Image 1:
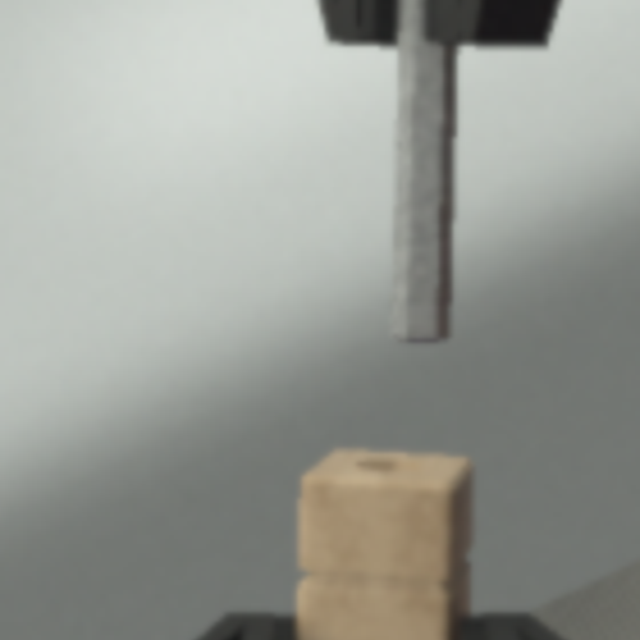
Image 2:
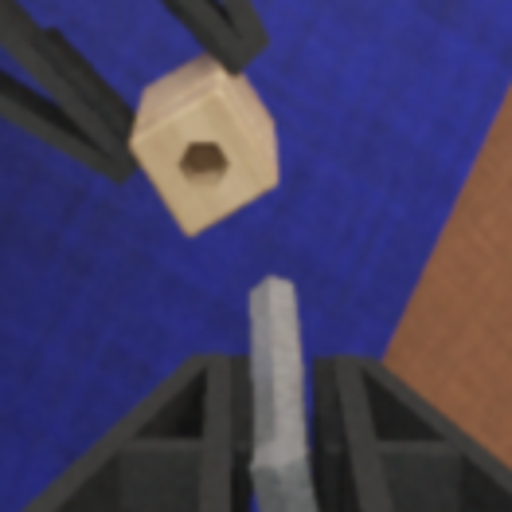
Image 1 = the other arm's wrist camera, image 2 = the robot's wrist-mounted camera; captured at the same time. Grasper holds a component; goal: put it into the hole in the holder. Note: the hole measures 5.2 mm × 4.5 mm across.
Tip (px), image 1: [420, 339]
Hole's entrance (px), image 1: [390, 465]
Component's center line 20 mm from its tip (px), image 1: [427, 74]
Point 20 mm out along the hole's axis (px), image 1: [397, 177]
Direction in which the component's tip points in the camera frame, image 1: [-0.03, 1.00, 0.04]
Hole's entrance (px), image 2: [203, 164]
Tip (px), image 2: [273, 298]
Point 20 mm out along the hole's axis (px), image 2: [198, 226]
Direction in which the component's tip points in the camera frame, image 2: [-0.02, -0.15, 0.99]
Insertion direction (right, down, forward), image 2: [-0.02, -0.15, 0.99]
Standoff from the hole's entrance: 7 mm
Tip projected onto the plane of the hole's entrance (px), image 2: [272, 272]
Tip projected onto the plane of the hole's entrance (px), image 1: [417, 437]
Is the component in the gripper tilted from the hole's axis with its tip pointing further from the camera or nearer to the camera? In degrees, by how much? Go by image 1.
0 degrees
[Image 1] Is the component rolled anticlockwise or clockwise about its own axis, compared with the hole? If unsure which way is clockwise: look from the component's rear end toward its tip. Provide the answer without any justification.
Clockwise
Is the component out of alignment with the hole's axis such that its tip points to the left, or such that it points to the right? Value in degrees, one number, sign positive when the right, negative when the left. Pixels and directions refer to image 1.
0
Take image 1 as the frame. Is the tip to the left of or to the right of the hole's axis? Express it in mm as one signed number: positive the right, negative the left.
2
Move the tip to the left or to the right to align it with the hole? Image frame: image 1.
Left
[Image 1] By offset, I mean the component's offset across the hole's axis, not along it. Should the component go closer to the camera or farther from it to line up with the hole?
Closer
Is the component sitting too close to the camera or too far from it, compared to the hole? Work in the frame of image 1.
Too far
